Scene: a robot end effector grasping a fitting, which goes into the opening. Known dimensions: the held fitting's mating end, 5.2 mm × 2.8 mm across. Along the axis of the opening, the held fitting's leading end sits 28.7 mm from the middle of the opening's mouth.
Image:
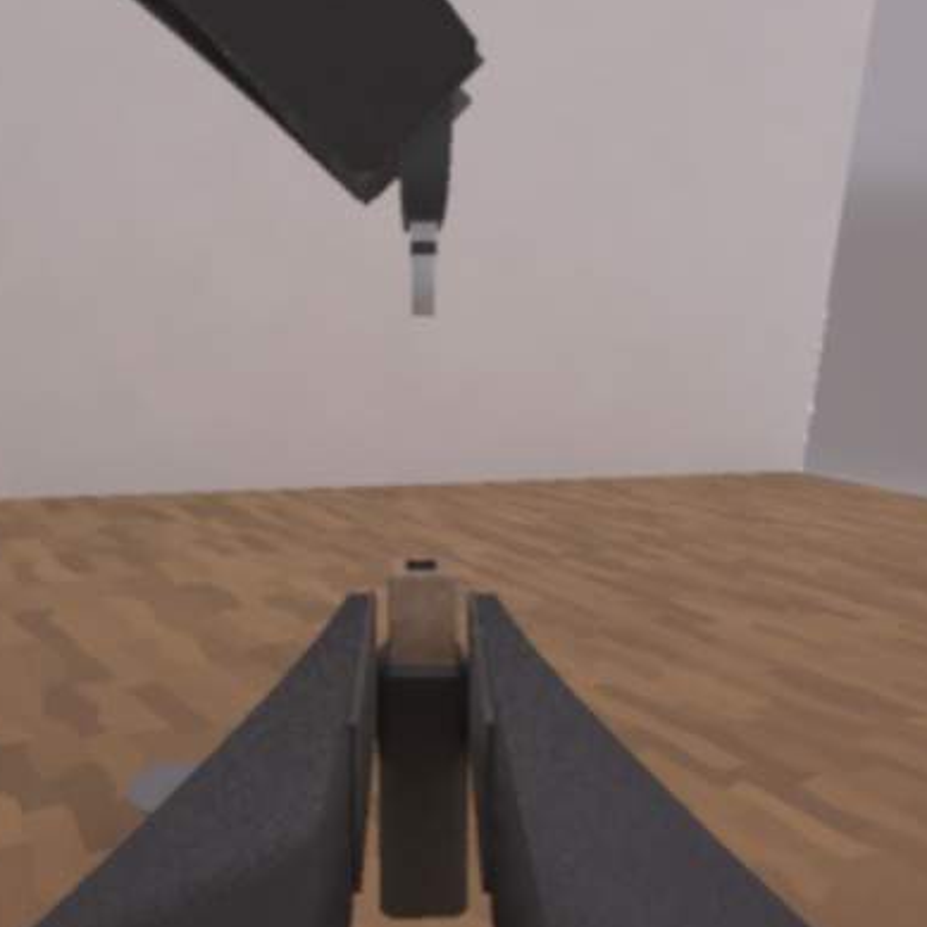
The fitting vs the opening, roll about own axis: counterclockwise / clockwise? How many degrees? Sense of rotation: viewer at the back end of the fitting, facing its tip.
0°
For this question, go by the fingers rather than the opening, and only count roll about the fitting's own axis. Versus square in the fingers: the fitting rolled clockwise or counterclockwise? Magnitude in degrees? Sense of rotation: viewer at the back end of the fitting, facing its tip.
0°
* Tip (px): [423, 315]
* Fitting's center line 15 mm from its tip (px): [423, 175]
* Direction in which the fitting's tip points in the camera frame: [0.00, 0.99, 0.15]
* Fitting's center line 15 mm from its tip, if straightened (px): [422, 175]
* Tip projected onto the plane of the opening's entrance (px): [424, 564]
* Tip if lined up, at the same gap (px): [420, 315]
